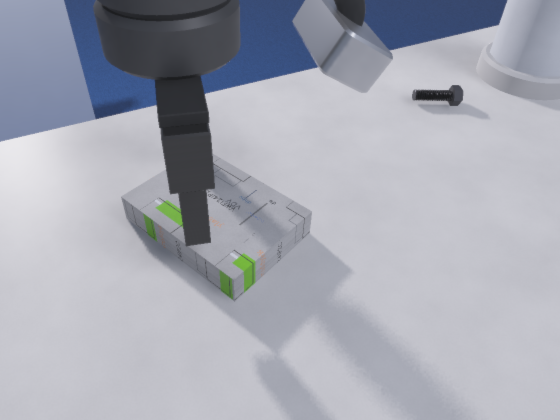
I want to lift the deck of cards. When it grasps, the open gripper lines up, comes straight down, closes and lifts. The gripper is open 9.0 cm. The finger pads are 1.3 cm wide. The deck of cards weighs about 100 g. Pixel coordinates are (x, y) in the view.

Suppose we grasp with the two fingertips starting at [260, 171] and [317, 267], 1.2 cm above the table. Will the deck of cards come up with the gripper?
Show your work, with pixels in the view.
Way in: clear.
The fingers overlap it by 0.7 cm from their tips.
They meet a corner or a slope.
That's too steep for friction to hold.
Answer: No
